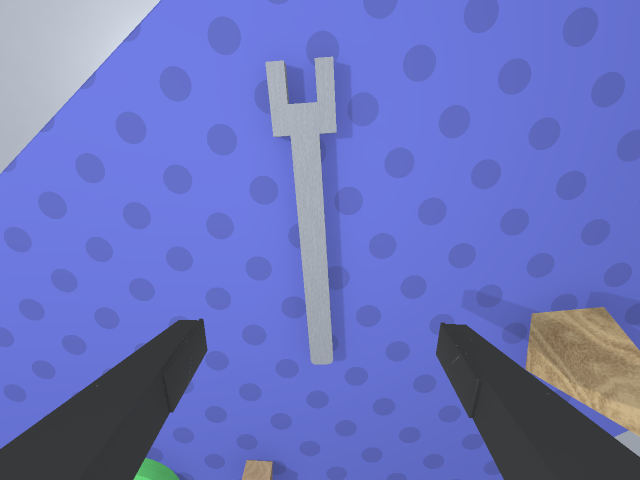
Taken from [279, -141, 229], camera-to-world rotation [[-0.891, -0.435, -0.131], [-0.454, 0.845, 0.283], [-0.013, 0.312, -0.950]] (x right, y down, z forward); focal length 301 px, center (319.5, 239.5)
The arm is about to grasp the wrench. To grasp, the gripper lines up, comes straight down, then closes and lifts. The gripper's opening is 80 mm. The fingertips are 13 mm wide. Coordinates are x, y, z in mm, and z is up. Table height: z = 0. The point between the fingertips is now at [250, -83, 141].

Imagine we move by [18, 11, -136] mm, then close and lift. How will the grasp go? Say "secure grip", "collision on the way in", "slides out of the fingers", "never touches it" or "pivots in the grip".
secure grip

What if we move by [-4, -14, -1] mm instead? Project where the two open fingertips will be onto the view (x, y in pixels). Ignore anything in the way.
[232, 304] and [469, 308]
